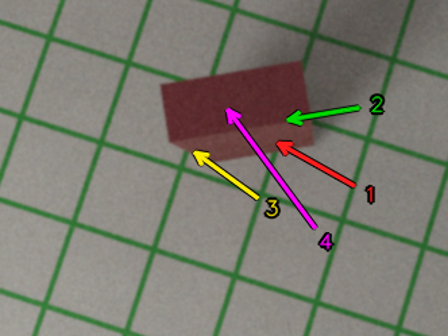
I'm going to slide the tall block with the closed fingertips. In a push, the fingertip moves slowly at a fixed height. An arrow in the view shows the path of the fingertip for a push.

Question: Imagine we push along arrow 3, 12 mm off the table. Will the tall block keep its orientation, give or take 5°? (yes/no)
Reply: no
